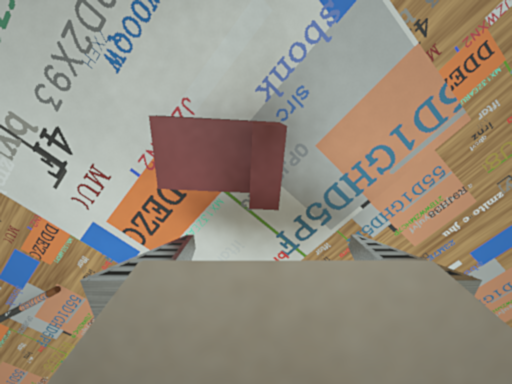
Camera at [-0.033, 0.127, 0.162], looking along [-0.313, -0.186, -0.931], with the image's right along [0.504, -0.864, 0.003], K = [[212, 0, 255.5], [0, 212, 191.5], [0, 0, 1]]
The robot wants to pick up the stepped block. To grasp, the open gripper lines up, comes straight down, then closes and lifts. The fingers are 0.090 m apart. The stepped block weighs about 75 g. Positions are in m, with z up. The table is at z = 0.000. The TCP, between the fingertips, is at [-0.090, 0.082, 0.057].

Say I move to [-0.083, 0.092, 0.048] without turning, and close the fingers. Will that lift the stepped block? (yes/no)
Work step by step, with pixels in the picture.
Open fingertips: [188, 216] and [337, 216]
Their height above the table: 0.048 m
Way in: clear.
Between the pads: nothing. They close 0.009 m short of it.
Answer: no

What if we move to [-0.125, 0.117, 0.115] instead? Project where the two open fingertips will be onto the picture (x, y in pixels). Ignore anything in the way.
[16, 367] and [274, 367]

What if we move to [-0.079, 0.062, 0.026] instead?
[238, 216] and [363, 216]

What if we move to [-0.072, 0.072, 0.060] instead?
[223, 227] and [385, 227]

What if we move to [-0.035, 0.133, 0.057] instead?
[141, 103] and [339, 104]

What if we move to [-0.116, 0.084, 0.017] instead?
[192, 234] and [306, 234]

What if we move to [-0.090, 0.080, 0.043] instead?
[203, 229] and [343, 229]

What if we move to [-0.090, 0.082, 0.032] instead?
[204, 220] and [334, 220]
